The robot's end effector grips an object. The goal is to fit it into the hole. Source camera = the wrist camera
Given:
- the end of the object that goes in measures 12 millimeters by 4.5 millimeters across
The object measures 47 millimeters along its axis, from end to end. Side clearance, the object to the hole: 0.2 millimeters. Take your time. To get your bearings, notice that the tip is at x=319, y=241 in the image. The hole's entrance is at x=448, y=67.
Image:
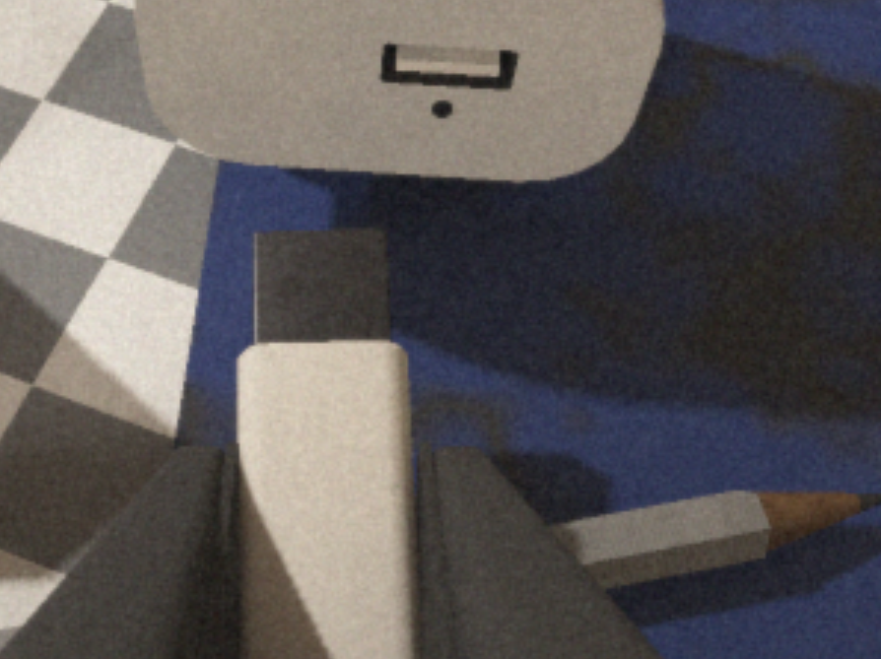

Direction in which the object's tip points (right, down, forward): [-0.03, -0.95, 0.31]
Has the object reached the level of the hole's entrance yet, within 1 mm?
No
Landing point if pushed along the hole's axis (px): x=331, y=104
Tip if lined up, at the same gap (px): x=444, y=208
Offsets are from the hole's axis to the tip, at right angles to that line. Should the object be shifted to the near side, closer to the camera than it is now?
Yes
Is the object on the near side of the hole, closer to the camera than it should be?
No
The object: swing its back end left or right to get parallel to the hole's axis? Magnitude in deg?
5.1° left
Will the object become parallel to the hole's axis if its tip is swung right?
Yes
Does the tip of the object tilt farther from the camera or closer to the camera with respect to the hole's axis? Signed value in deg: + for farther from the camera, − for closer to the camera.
-7.4
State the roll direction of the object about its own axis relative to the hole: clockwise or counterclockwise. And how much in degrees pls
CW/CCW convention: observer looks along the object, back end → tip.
1.0° counterclockwise
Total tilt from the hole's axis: 9.0°
